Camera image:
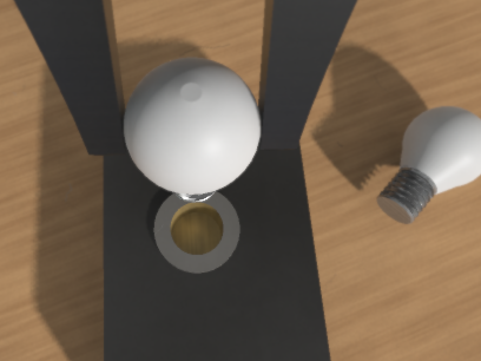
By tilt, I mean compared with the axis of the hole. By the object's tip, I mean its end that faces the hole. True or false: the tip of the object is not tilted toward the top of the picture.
True
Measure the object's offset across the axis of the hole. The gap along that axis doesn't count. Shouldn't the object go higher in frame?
No
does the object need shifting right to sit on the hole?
yes
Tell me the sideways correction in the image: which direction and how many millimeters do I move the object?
Right, 0.9 mm
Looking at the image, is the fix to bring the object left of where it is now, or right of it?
The fix is to bring it right.
